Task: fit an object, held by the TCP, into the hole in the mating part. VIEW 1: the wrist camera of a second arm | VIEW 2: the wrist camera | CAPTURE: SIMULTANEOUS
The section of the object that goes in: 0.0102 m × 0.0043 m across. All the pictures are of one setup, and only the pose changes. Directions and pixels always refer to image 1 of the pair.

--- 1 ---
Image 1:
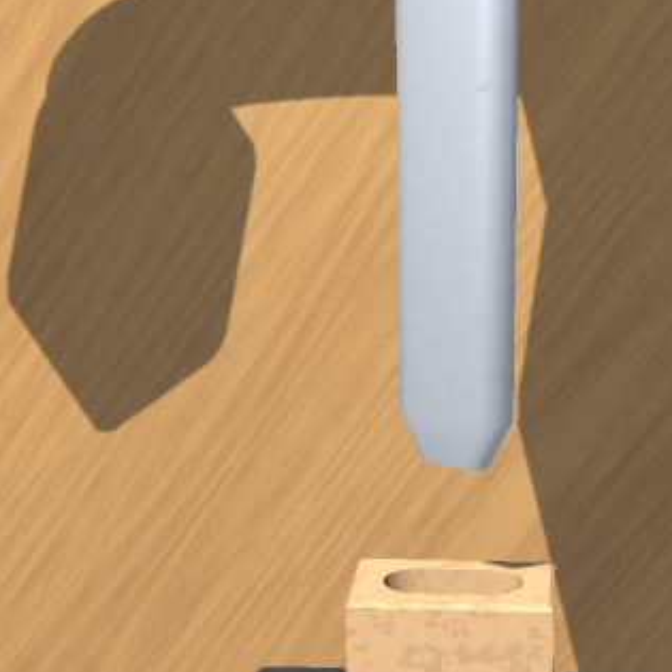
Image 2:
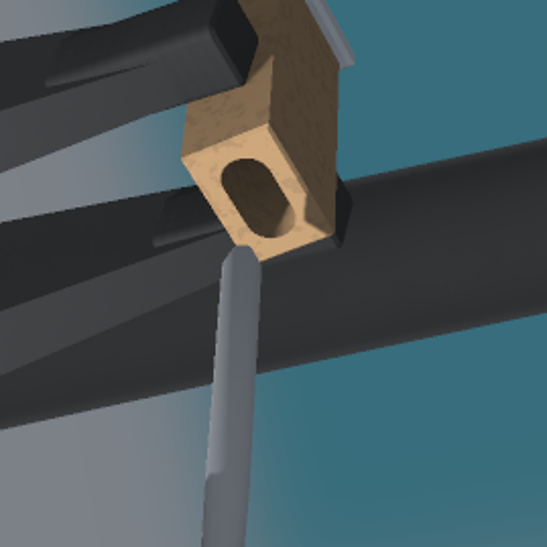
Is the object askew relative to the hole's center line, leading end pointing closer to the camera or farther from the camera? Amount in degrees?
1° closer
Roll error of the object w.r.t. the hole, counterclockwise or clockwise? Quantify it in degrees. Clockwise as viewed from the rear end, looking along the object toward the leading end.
31° clockwise
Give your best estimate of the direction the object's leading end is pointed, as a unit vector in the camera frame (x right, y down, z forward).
[0.00, 0.94, 0.34]

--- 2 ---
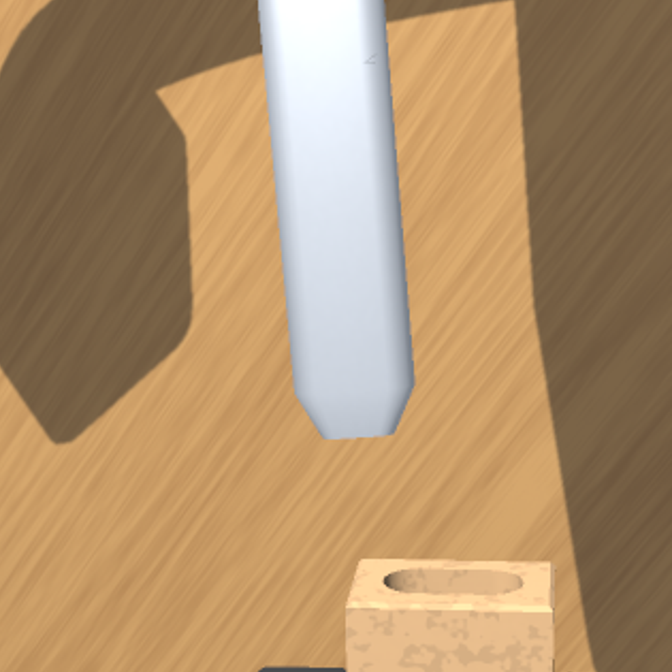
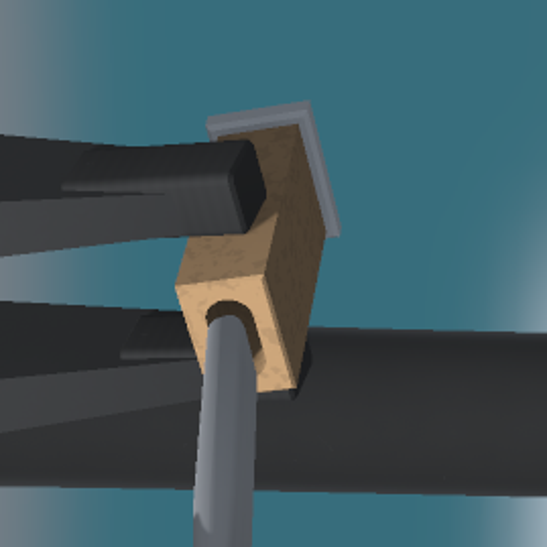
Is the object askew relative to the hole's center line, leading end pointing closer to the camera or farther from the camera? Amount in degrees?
8° closer
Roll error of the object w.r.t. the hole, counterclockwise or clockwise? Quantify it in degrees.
1° clockwise
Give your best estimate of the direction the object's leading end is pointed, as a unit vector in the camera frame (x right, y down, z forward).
[0.08, 0.98, 0.21]

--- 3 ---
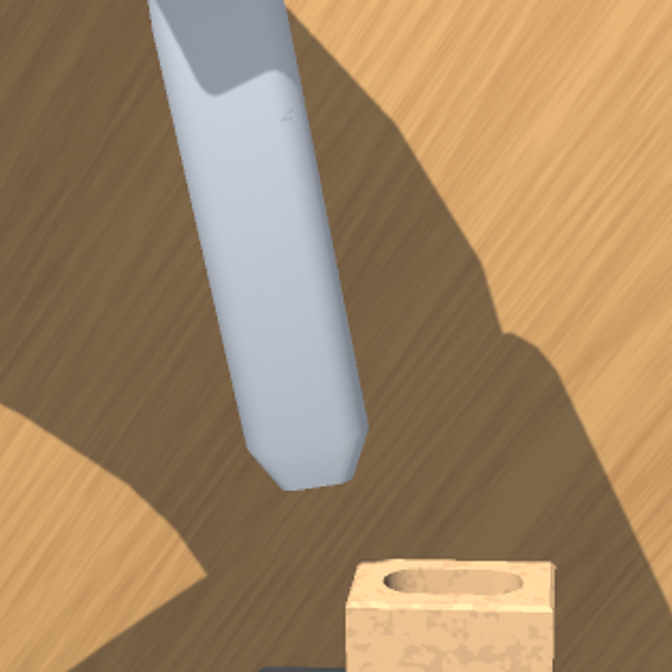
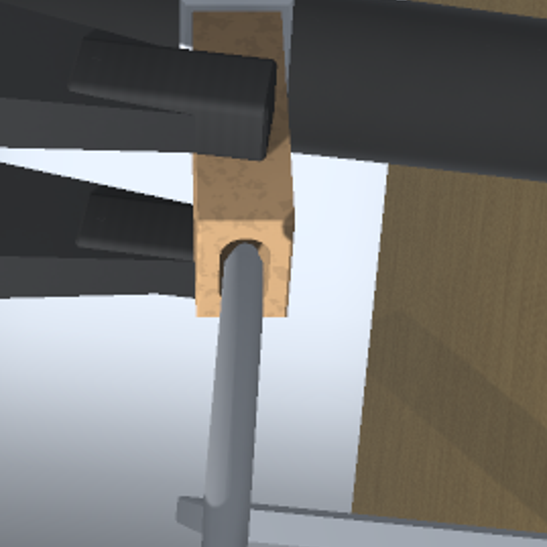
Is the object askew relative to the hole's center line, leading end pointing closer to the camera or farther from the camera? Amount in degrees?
4° farther
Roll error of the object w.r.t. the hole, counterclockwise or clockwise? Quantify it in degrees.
2° counterclockwise
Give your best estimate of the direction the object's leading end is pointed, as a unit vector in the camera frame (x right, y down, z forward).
[0.17, 0.90, 0.41]

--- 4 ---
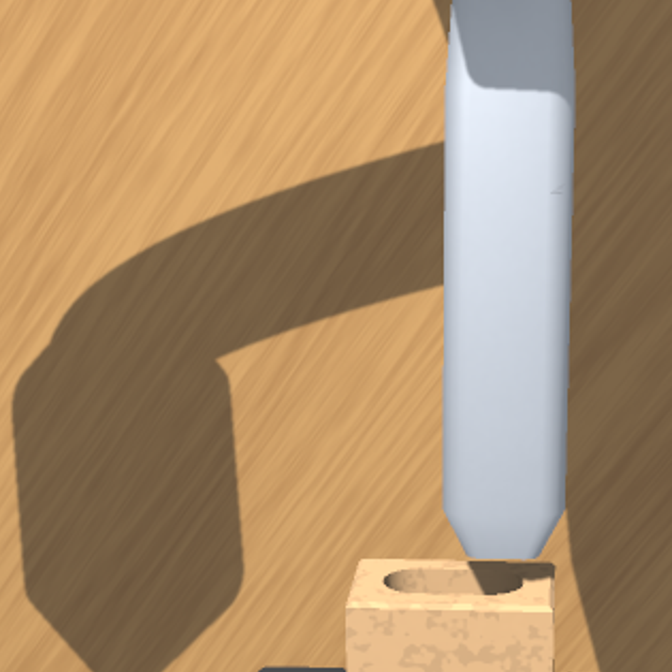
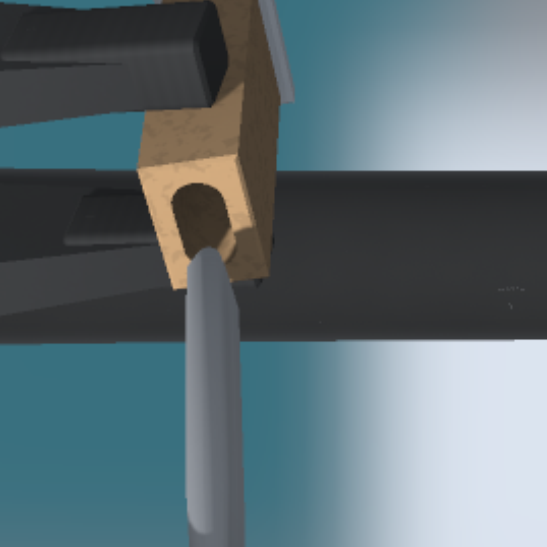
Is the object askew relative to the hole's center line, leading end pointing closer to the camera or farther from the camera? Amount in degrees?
4° closer
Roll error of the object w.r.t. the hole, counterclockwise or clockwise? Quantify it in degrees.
1° counterclockwise
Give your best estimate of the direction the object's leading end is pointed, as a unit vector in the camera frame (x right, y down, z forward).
[-0.01, 0.96, 0.28]

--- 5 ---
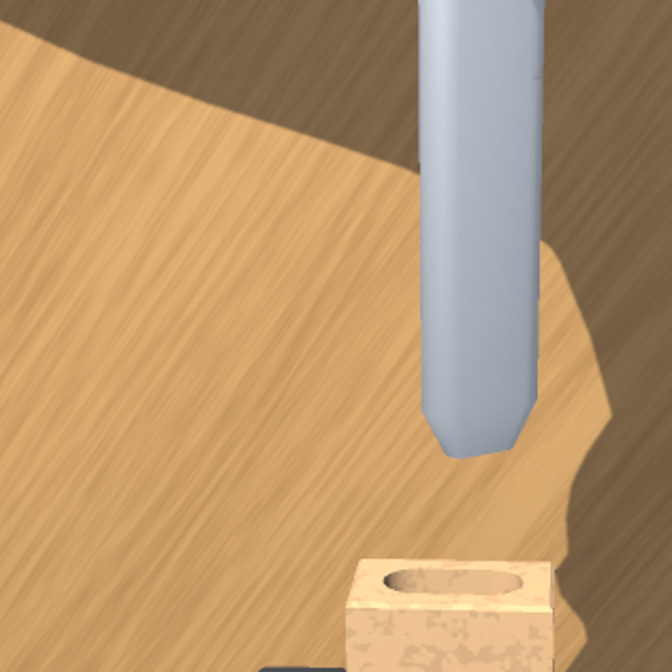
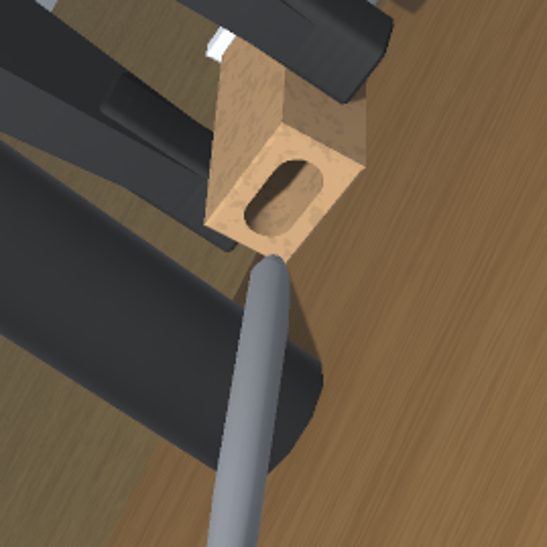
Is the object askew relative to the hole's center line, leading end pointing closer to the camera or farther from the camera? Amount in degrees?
4° farther
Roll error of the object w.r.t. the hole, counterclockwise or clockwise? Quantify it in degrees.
32° counterclockwise
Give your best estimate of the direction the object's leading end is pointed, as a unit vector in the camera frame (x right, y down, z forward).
[0.00, 0.91, 0.40]

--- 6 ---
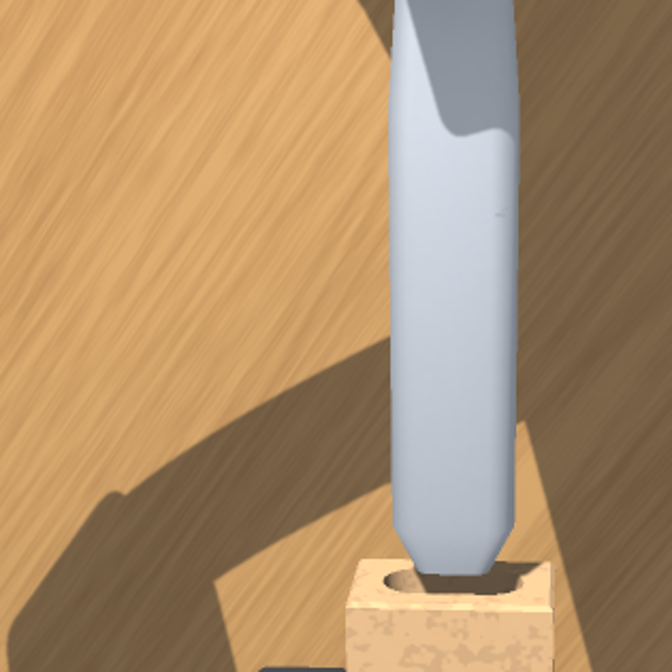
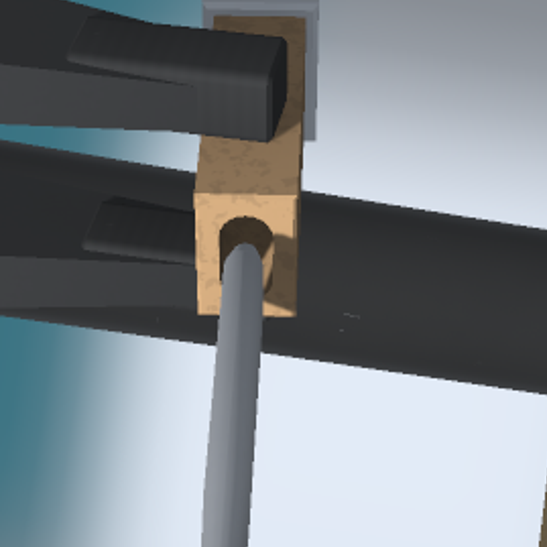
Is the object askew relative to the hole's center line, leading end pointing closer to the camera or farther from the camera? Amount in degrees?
0°
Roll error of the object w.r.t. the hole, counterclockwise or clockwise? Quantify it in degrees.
0°
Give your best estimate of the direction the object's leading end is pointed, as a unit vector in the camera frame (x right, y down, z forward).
[0.00, 0.94, 0.34]
